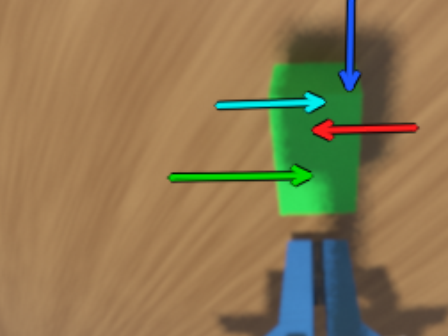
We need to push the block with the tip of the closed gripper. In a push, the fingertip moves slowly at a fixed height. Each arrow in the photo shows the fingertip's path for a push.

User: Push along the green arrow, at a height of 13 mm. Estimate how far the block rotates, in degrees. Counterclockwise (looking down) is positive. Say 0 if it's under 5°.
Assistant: 22

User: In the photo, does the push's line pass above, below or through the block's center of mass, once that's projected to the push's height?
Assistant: Below it

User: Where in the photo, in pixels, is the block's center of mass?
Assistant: (316, 141)

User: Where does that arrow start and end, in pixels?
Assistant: From (171, 177) to (308, 175)
